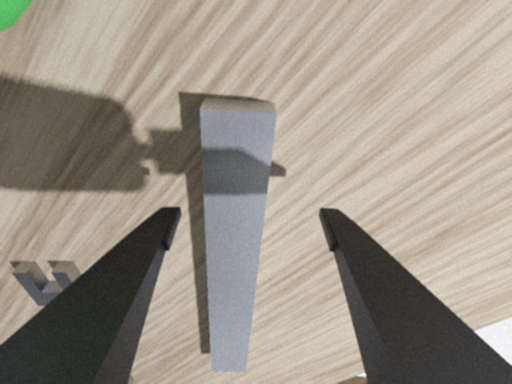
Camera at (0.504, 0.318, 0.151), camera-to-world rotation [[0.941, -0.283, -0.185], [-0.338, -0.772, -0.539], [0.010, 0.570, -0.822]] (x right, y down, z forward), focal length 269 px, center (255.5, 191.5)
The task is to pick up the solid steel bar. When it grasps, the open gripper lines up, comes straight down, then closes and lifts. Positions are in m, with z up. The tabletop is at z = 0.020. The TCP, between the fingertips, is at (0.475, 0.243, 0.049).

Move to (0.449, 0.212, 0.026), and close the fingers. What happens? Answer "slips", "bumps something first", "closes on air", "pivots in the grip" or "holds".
pivots in the grip
